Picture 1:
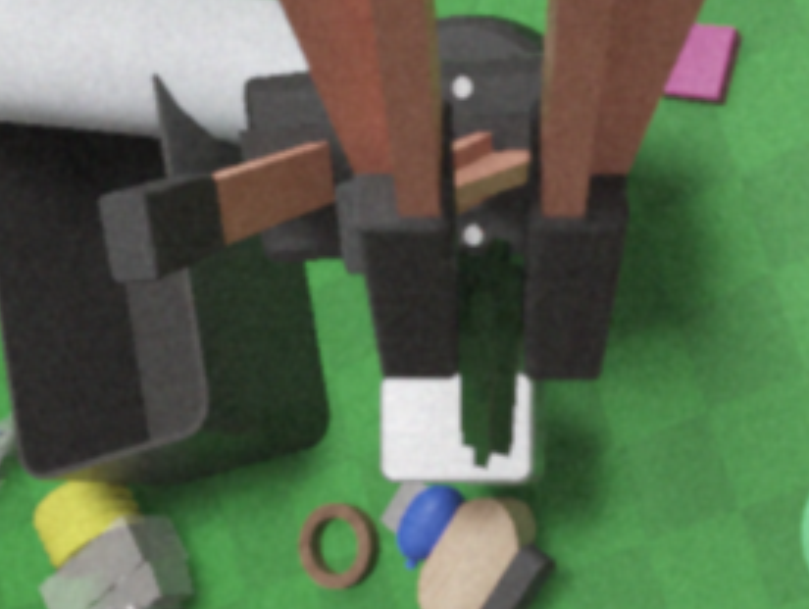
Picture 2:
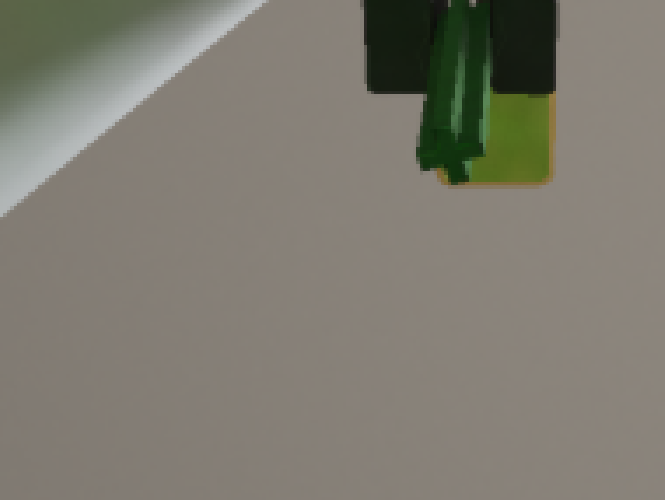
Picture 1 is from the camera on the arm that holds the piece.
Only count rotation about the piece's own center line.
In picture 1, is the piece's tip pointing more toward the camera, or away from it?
Away
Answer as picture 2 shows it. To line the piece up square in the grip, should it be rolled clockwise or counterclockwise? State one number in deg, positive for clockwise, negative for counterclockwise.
15.5
